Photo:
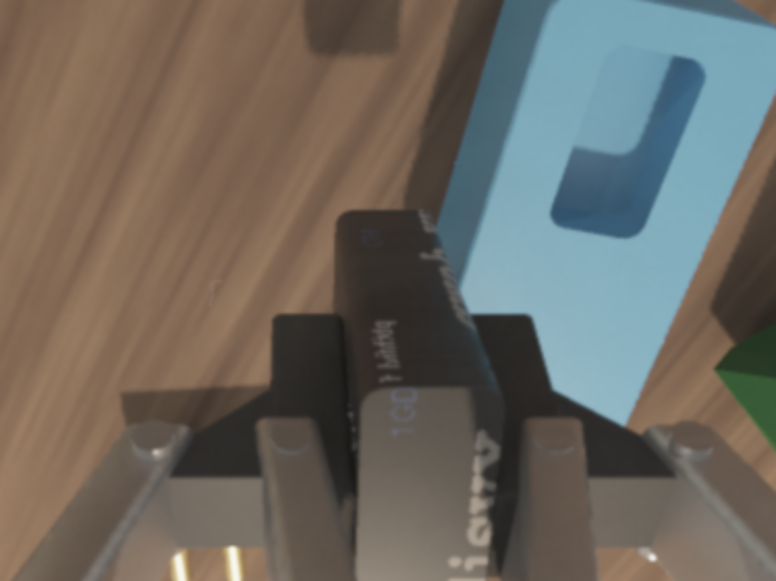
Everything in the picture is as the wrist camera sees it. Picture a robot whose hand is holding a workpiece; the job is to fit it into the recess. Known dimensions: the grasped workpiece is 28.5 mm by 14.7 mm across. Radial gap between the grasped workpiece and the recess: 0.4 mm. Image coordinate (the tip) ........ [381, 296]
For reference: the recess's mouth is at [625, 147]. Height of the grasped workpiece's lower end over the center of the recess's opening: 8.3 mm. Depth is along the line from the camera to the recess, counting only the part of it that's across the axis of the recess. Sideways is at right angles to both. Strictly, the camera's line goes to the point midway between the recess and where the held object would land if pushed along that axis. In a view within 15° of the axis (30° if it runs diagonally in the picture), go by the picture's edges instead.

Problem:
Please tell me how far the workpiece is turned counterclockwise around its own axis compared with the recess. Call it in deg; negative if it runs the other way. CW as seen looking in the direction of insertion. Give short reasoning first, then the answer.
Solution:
Across its tip, its midline runs from [333, 296] to [429, 296]
Matched to the recess, that would run from [334, 288] to [427, 304]
So it's rolled about 11° counterclockwise
Answer: 11

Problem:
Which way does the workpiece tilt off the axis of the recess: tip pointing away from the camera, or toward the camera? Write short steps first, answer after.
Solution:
If it were straight, the workpiece would be seen about 30° from end-on
It's seen about 26° from end-on
Its back end leans 30 - 26 = 4° toward the camera, so its tip points away from the camera
Answer: Away

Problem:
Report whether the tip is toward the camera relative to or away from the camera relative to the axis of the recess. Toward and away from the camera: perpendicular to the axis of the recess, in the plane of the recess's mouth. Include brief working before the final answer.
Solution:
Tip at [381, 296], recess at [625, 147]
Gap along the axis ≈ 8.3 mm
Pushed straight in, it lands at [377, 271]
Its miss has a component of 14.8 px away from the camera
Scale that way ≈ 5.71 px/mm
Offset = 14.8 / 5.71 = 2.6 mm
Answer: Away

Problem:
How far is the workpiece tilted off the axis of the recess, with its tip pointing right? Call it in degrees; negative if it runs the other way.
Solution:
-2

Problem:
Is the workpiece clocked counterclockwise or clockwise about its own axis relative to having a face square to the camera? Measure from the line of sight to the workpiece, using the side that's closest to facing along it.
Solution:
Clockwise

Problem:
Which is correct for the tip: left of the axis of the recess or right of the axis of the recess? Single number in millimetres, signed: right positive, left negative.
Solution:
-42.0

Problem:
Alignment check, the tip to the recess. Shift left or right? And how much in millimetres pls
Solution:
Right, 42.0 mm

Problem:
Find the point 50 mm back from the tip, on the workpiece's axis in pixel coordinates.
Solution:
[424, 493]

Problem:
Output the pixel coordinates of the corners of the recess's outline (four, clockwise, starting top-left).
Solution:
[610, 42], [712, 62], [638, 242], [544, 225]

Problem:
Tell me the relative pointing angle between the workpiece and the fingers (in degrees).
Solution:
15°

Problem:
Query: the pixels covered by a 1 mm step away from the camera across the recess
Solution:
5.9
